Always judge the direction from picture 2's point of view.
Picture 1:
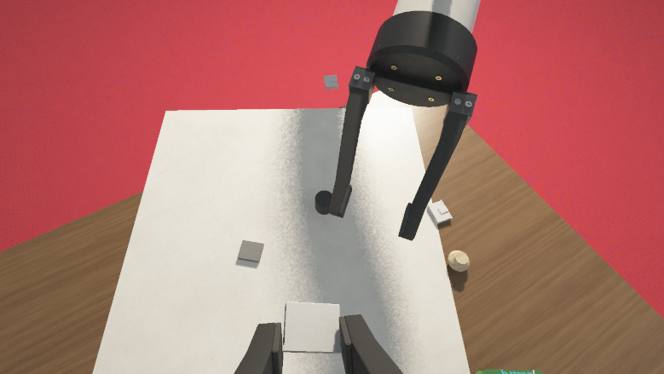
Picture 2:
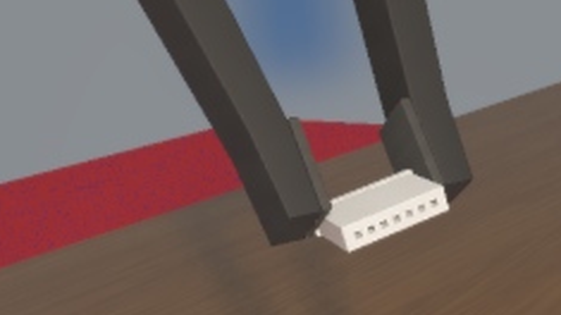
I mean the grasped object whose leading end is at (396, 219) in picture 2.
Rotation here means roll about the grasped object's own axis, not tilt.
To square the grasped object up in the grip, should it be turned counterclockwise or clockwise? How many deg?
11.5° clockwise

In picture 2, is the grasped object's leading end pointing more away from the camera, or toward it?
Toward

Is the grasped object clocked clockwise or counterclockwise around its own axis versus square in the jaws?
Counterclockwise
